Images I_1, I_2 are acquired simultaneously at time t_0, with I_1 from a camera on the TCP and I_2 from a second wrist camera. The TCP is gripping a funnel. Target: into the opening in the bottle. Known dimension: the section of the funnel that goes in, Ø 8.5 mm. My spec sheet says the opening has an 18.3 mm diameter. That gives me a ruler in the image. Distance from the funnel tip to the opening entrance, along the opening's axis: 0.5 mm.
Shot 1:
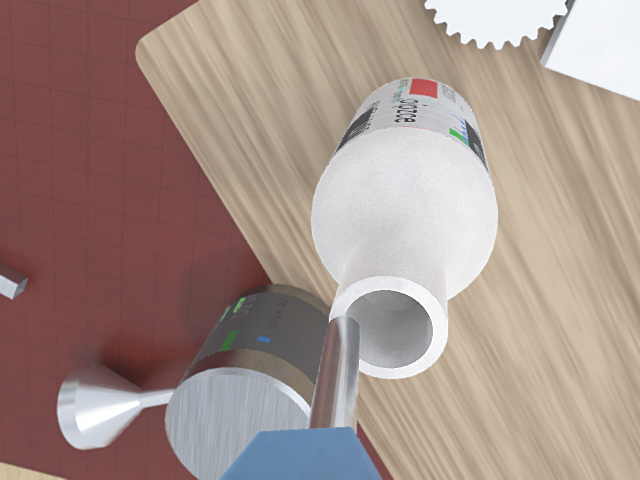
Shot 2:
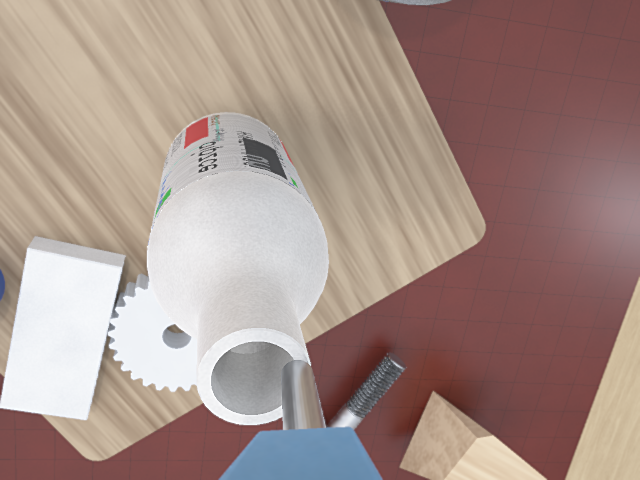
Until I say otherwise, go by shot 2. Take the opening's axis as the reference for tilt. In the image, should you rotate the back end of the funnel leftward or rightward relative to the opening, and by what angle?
Rightward, 3.1°
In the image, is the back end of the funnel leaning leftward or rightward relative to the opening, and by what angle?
Leftward, 3.1°
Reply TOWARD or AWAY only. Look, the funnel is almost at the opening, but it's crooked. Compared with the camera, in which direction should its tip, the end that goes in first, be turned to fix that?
TOWARD
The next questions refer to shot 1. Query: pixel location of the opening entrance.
(387, 330)
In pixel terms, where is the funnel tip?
(343, 329)
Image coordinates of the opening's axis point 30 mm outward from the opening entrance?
(373, 428)
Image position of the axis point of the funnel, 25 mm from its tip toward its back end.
(333, 417)
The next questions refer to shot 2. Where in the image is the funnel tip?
(297, 374)
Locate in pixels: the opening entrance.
(255, 379)
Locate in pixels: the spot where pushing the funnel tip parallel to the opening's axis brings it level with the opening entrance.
(296, 372)
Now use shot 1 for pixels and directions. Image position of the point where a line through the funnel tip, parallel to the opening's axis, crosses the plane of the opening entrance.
(344, 328)
